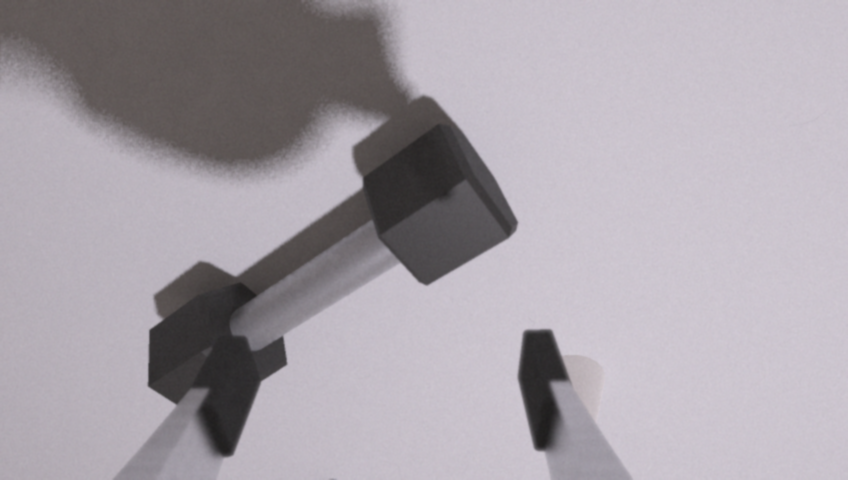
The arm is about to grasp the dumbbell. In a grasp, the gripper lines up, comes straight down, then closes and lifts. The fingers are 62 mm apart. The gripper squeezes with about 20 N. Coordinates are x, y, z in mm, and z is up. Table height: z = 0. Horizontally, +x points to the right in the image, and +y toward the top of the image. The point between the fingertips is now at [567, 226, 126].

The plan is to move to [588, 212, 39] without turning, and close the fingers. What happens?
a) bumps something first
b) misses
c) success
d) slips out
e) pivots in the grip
a

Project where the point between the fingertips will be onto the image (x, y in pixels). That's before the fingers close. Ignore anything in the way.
[451, 224]

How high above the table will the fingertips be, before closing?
39 mm

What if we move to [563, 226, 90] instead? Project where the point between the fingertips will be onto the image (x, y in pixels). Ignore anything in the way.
[381, 265]

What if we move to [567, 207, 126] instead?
[390, 408]

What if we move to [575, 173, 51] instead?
[422, 313]

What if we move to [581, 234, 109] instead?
[444, 285]
